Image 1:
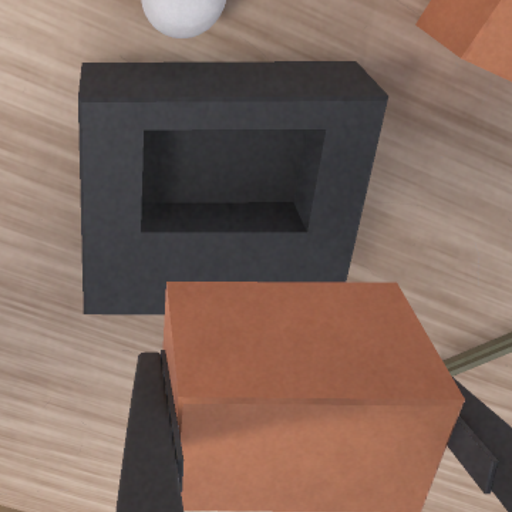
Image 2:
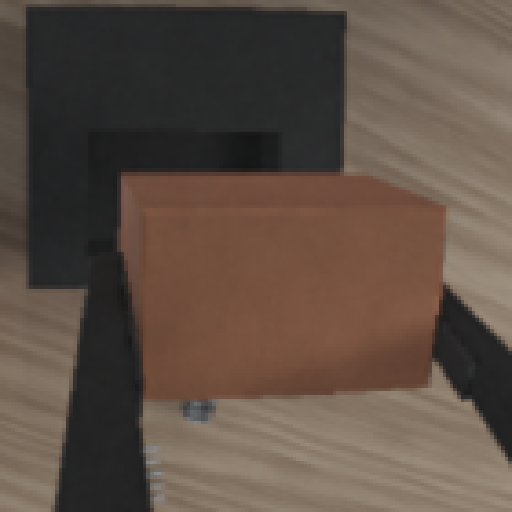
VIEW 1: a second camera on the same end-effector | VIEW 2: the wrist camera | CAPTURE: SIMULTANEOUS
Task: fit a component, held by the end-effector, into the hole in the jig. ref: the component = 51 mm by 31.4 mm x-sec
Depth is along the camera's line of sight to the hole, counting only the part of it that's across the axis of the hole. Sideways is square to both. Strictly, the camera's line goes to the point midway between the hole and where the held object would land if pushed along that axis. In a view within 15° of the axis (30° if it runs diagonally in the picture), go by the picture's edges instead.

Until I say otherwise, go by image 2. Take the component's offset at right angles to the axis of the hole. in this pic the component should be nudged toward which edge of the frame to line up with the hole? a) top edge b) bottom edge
b

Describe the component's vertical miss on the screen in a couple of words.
Too far up

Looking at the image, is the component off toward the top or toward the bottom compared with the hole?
It's off toward the top of the image.
